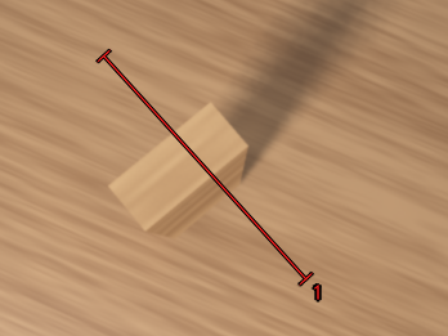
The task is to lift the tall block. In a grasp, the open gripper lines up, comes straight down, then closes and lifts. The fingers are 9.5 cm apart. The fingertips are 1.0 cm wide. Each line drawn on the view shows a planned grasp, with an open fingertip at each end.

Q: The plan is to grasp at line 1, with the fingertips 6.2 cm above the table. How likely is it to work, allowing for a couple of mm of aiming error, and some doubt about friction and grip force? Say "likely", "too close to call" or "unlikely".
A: likely
